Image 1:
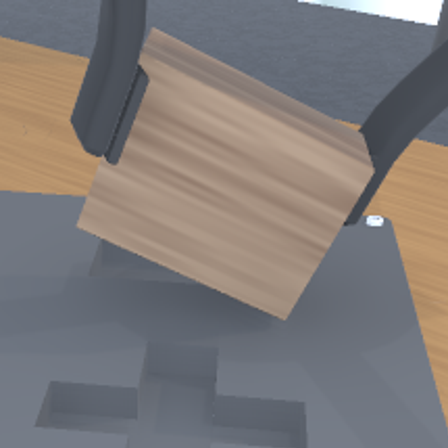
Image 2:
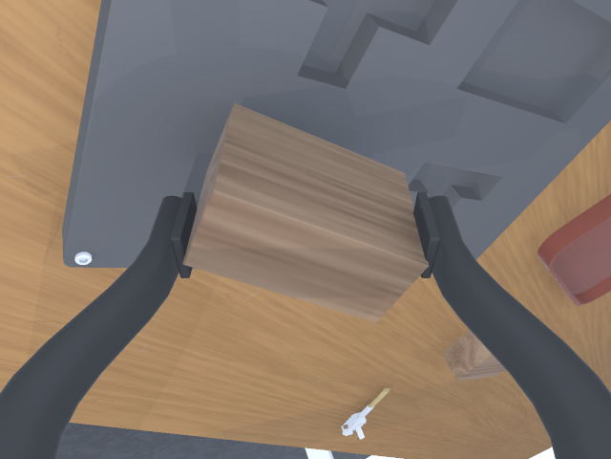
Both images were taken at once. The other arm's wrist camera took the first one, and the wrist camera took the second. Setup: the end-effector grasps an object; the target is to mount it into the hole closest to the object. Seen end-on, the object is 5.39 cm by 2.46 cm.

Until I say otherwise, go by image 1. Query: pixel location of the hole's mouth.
(195, 261)
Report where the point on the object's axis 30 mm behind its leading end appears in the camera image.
(242, 136)
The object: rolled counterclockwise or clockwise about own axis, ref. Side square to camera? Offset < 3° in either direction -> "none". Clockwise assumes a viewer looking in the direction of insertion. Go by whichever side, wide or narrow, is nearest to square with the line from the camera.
Counterclockwise
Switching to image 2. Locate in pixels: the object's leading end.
(305, 171)
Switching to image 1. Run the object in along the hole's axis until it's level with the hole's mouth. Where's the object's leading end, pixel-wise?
(183, 295)
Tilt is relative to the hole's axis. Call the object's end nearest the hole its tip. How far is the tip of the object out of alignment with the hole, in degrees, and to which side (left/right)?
21 degrees, left
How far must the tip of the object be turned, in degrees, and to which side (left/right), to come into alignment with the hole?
21 degrees, right
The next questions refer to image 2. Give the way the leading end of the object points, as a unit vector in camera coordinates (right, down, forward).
[0.00, -0.67, 0.74]
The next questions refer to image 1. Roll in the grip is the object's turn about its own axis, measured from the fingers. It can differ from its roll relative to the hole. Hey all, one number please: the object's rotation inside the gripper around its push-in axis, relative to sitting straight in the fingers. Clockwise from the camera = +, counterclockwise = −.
25°
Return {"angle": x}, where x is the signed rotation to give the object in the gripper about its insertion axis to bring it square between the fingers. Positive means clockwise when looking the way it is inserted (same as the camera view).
{"angle": -25}
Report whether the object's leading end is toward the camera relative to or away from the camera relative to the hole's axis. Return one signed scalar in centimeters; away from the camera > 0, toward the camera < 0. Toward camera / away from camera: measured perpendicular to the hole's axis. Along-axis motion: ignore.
-2.0
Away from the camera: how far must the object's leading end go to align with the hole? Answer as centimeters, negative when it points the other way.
+2.0
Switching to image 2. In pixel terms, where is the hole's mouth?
(265, 194)
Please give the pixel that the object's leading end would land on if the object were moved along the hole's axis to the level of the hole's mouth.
(293, 148)
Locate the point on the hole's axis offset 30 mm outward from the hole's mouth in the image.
(294, 262)
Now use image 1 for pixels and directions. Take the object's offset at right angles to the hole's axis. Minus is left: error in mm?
-2 mm
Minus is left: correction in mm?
2 mm
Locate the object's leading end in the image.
(186, 254)
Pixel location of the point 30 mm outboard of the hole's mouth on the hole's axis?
(203, 146)
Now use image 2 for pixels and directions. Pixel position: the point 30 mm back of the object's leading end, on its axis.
(305, 240)
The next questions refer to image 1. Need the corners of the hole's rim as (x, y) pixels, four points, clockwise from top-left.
(102, 233), (295, 247), (298, 291), (87, 275)
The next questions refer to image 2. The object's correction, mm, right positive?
-15 mm
